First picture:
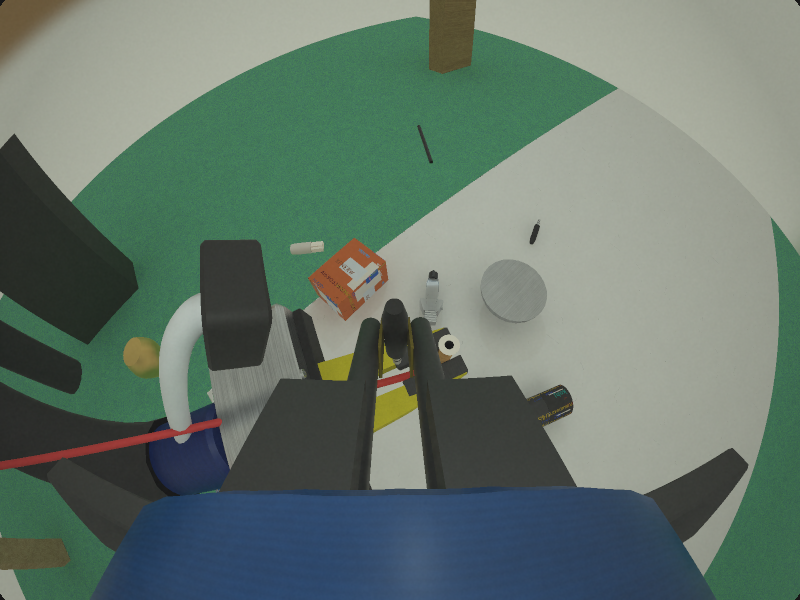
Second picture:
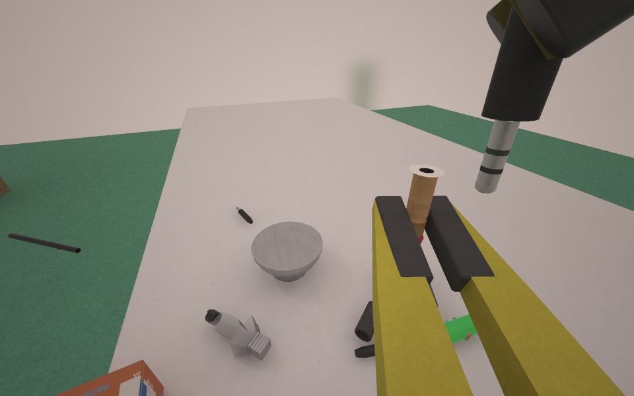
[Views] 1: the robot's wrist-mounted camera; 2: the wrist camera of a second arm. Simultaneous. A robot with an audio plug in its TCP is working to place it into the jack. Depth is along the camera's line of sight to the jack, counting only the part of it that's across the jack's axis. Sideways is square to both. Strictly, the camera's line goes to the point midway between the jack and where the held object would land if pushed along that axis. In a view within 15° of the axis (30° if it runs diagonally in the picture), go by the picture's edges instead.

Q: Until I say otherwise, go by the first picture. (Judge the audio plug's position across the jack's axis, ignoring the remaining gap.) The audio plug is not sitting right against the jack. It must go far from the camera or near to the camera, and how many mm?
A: Far from the camera, by 15 mm.
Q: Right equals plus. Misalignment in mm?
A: -20 mm
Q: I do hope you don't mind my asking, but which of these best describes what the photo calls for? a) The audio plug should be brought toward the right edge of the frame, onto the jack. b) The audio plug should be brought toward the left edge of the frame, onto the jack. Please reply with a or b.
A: a
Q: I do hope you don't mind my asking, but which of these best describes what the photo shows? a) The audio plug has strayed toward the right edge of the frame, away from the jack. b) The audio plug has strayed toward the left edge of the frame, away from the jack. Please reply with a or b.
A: b
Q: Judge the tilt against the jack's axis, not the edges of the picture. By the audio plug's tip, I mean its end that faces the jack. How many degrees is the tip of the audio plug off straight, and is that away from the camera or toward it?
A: 2°, toward the camera
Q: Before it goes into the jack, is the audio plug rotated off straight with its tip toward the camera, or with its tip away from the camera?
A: It's rotated with its tip toward the camera.
